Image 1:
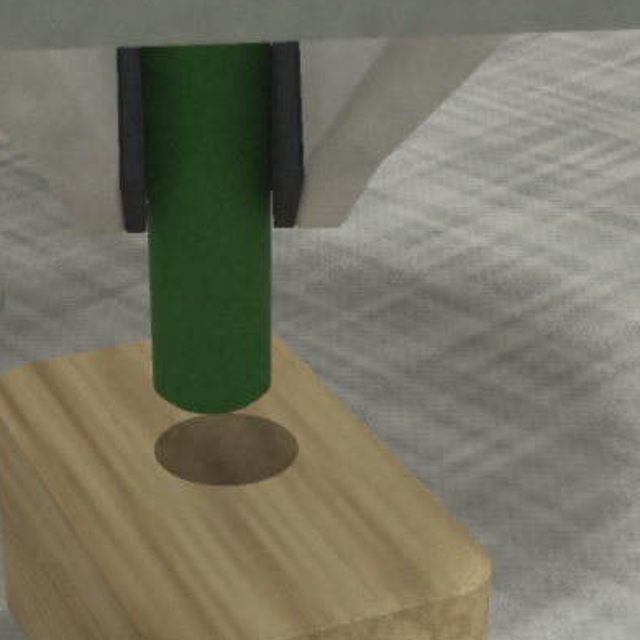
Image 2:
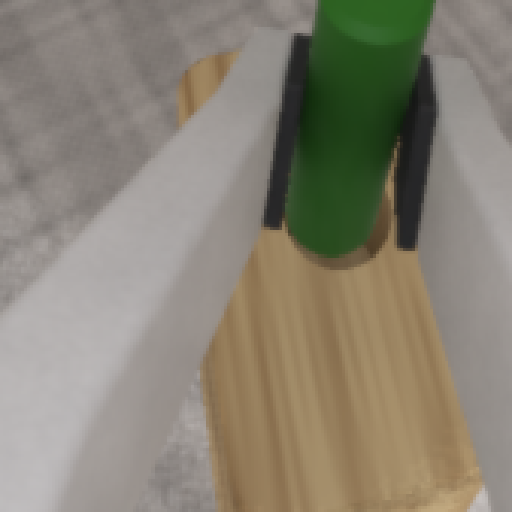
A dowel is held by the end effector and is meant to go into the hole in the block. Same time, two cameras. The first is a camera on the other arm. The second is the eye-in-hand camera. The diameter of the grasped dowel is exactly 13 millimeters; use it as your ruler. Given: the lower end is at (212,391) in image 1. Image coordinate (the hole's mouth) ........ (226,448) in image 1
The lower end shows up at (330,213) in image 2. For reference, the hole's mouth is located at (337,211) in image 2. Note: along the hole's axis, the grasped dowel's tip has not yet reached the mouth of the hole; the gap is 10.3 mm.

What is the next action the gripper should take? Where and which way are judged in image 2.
Shift the dowel 5.2 mm away from the camera. Then slide it straight in.
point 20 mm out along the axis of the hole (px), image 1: (224,291)
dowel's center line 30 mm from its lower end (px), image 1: (207,134)
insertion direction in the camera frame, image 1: [0.04, 0.85, 0.52]
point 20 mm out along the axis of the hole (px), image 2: (352,147)
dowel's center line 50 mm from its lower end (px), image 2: (373,13)
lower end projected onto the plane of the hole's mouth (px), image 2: (323,244)
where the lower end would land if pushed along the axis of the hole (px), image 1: (213,471)
